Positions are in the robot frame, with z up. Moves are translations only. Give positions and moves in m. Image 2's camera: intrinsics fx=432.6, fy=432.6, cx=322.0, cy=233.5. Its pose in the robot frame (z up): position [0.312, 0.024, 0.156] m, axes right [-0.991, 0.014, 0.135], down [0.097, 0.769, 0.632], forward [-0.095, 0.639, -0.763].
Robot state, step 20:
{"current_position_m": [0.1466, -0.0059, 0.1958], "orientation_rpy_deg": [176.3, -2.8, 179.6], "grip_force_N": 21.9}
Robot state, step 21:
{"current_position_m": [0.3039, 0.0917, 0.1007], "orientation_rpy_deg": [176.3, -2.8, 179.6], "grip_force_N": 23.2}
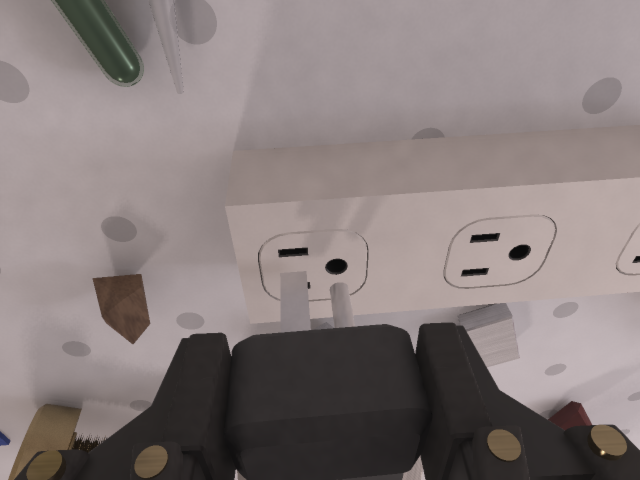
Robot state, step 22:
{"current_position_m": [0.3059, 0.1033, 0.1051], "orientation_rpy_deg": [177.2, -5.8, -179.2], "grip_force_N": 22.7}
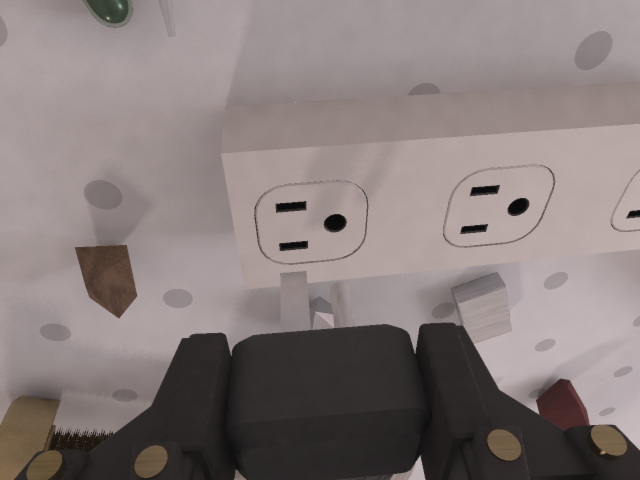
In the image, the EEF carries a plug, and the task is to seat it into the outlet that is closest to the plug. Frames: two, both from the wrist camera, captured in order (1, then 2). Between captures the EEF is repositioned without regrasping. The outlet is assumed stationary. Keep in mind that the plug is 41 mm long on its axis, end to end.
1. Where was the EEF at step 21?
[0.3039, 0.0917, 0.1007]
